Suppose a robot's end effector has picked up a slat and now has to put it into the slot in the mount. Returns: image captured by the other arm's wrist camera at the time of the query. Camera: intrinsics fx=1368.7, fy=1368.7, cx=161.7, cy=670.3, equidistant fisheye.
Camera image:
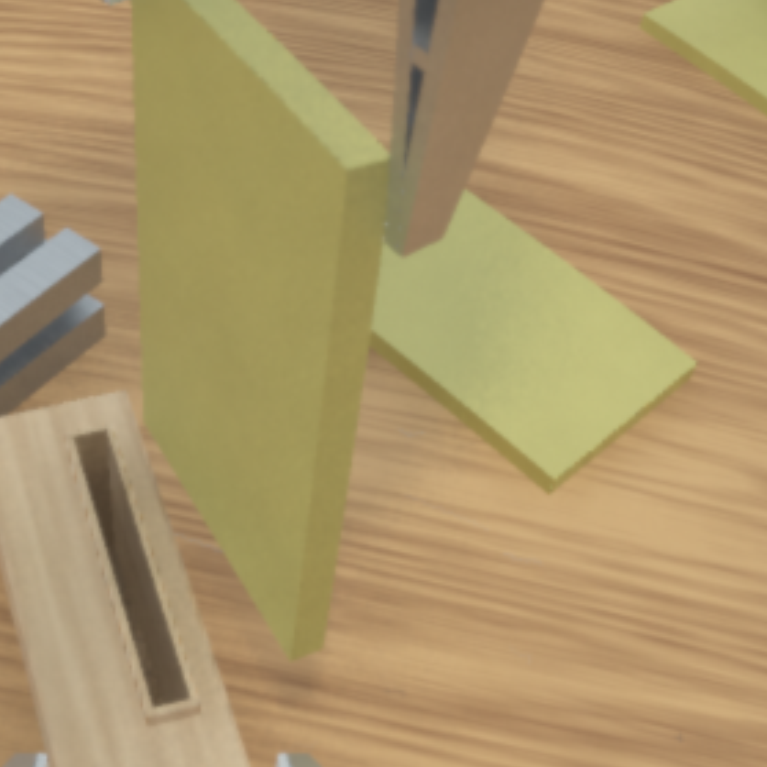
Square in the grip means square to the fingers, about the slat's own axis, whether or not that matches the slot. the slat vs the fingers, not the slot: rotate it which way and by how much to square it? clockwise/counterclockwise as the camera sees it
counterclockwise, 9°
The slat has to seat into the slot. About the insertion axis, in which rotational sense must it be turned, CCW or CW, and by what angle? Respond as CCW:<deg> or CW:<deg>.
CW:10
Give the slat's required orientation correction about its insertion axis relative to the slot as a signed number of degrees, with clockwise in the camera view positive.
10°
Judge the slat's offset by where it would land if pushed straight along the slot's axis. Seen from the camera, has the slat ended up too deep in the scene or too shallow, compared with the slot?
Too deep
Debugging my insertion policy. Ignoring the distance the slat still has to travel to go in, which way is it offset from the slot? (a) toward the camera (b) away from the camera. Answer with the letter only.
b
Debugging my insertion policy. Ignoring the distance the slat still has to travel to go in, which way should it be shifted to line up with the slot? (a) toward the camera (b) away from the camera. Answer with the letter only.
a
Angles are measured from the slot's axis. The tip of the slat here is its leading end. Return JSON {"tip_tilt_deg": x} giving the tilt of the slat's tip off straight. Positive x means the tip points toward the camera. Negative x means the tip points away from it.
{"tip_tilt_deg": 4}
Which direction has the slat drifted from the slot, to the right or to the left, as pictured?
It has drifted to the right.
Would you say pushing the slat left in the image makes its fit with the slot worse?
No
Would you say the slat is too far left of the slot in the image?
No
